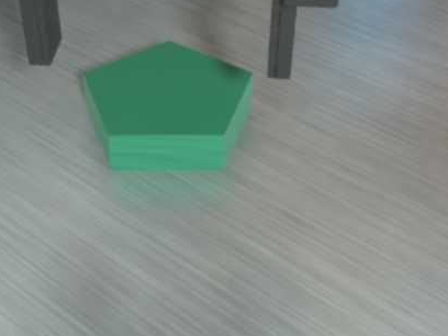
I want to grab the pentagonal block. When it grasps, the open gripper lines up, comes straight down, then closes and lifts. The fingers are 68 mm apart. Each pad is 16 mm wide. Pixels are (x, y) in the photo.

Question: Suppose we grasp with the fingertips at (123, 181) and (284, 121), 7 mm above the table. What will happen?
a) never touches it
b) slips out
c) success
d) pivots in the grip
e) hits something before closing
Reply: b
